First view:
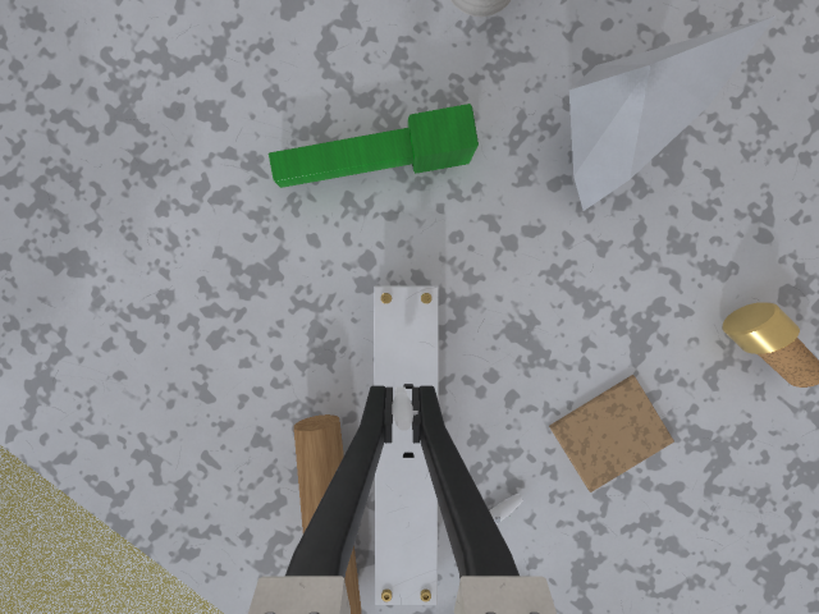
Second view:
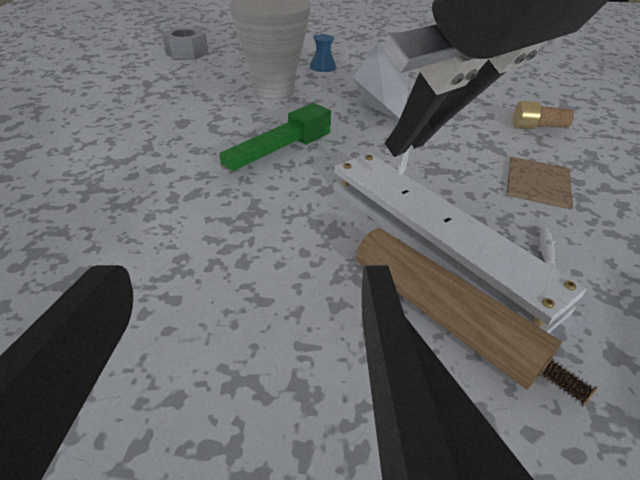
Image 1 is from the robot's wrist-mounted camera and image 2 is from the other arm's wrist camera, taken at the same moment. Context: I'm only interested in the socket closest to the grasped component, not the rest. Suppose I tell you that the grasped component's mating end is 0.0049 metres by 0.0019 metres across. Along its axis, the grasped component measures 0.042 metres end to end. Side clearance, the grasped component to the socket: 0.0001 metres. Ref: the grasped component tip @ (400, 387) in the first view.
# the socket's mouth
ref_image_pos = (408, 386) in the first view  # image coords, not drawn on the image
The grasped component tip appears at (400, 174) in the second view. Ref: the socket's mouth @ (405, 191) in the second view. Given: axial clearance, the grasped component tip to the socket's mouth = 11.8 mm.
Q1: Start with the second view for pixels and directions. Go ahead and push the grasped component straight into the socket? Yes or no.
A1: No. Move the grasped component 4 mm to the right and 1 mm away from the viewer. Then slide it straight in.
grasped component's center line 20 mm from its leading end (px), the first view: (401, 402)
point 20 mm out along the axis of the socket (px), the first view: (409, 399)
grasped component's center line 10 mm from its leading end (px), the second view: (403, 158)
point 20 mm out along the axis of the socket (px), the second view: (410, 161)
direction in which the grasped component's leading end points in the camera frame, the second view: [-0.05, 0.76, 0.64]
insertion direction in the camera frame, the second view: [-0.03, 0.75, 0.66]
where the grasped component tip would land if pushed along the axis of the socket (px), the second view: (397, 192)
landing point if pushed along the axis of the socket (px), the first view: (400, 381)

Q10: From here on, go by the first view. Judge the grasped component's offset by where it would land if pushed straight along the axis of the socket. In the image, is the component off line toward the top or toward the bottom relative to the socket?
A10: Toward the top

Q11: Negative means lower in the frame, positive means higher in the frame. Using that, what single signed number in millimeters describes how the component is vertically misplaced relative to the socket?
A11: +2 mm
